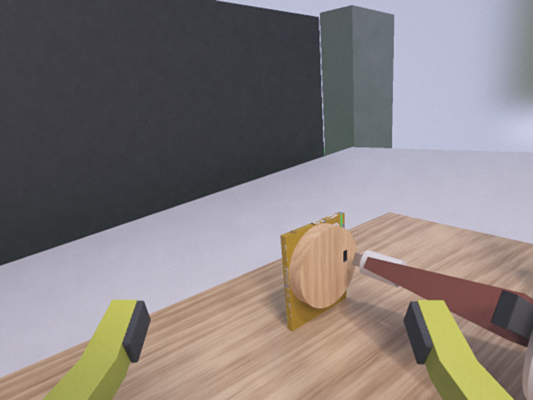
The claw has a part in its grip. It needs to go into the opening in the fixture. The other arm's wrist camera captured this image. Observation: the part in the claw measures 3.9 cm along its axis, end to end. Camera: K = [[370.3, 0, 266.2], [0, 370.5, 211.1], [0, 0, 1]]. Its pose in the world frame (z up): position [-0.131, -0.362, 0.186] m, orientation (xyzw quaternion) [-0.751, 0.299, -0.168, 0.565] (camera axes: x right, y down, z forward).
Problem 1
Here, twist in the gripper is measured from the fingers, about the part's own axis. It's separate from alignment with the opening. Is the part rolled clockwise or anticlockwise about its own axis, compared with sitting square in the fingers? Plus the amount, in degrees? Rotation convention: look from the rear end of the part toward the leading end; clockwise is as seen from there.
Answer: Hard to tell from this view: somewhere between 2° anticlockwise and 35° anticlockwise. I'd look again from closer, or from another side.
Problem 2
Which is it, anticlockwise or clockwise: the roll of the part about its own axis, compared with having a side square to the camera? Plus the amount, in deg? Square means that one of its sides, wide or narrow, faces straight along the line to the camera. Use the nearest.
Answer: Unclear from this view: somewhere between 23° clockwise and 10° anticlockwise. A closer look or another angle would help.
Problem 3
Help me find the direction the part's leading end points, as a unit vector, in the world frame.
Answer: [0.02, 1.00, -0.01]
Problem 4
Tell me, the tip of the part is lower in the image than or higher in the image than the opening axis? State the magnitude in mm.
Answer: higher, 0.5 mm
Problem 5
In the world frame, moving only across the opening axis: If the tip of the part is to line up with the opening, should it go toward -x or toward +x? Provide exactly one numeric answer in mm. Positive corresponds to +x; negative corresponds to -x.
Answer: 1.6
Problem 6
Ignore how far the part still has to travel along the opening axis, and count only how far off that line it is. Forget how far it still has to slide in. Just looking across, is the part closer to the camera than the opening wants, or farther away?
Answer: closer
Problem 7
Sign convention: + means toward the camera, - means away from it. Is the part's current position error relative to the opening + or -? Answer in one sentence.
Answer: The error is +.
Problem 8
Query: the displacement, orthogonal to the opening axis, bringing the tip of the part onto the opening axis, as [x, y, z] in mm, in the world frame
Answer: [1.6, 0.0, -1.6]
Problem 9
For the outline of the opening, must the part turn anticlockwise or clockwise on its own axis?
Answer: anticlockwise
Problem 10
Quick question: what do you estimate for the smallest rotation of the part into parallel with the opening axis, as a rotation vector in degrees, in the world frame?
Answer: [1, 0, 1]
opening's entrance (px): (345, 256)
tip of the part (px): (355, 258)
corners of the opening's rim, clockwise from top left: (343, 251), (347, 249), (347, 260), (343, 262)
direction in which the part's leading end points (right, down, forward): [-0.62, -0.18, 0.77]
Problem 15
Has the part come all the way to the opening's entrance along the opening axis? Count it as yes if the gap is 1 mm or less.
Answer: no
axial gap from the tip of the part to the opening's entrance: 10.8 mm
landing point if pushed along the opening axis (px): (343, 254)
